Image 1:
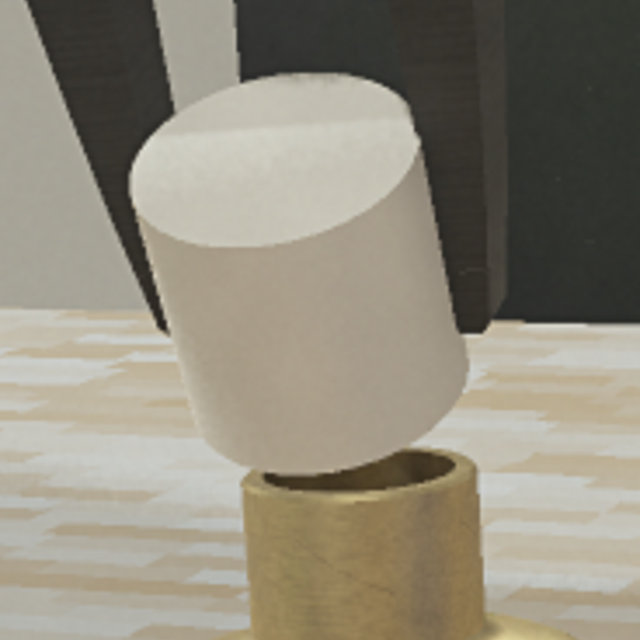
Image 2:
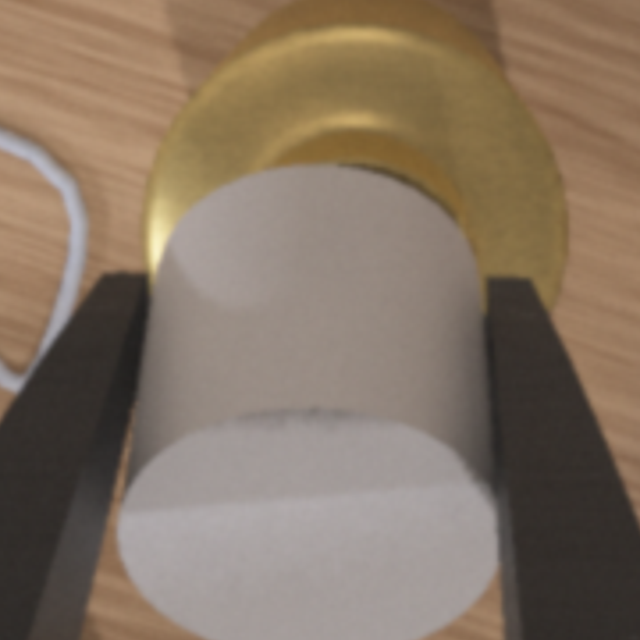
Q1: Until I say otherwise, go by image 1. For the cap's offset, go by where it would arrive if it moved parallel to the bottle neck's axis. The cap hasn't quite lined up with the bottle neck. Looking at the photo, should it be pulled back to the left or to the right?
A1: It should be pulled back to the right.
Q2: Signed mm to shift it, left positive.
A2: -2.1 mm
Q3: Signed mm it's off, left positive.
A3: 2.1 mm
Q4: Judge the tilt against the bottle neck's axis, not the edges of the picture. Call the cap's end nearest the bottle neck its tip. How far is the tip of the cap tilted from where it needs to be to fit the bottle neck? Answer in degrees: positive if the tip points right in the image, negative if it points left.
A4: +8°
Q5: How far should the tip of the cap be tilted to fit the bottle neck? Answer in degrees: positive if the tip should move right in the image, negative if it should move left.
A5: -8°
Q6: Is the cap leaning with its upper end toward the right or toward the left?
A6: Its upper end is leaning toward the left.
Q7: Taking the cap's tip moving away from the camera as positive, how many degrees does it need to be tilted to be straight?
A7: -26°
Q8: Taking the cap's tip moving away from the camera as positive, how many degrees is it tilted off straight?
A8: 26°
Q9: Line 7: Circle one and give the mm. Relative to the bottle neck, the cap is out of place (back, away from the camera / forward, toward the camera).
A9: Back, away from the camera, 2.2 mm
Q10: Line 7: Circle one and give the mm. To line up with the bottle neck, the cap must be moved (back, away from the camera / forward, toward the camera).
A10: Forward, toward the camera, 2.2 mm
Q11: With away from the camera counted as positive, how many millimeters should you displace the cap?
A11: -2.2 mm
